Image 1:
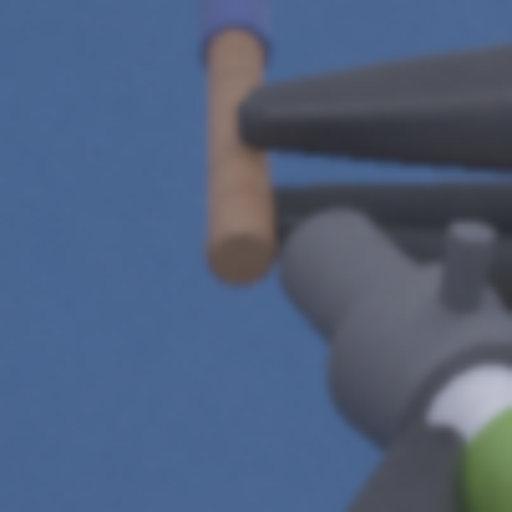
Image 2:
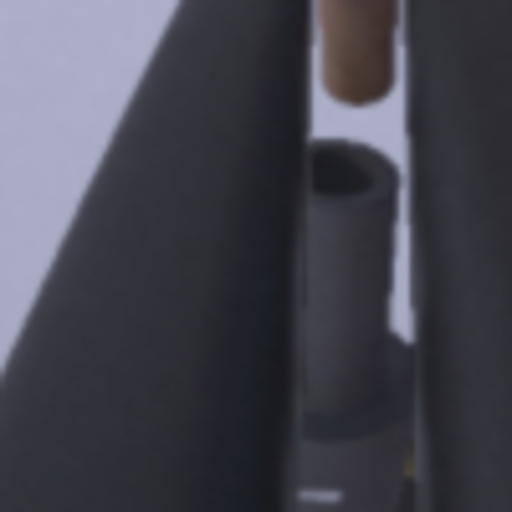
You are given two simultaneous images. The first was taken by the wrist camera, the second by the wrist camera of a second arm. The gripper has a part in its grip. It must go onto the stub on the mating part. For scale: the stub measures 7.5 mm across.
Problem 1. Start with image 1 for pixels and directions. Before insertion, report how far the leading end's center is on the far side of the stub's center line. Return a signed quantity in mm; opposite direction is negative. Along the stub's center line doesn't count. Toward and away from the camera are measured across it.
-0.1
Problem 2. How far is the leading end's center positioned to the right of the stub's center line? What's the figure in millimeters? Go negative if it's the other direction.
9.5
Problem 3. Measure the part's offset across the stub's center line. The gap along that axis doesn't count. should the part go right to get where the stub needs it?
no
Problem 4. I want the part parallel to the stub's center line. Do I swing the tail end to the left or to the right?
left
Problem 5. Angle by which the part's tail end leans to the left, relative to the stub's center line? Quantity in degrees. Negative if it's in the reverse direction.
-20
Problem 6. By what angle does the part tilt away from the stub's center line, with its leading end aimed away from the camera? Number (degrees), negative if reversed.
-1
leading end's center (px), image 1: x=329, y=260
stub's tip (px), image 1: x=241, y=259
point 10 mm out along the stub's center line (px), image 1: x=242, y=302
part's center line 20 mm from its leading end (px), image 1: x=407, y=343
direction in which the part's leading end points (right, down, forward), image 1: [-0.50, -0.39, 0.77]
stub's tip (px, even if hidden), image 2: x=358, y=79
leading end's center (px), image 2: x=335, y=172
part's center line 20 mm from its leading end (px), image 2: x=324, y=351
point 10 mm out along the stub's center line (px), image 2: x=358, y=145
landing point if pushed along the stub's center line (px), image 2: x=335, y=157
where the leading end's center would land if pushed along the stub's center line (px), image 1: x=328, y=251
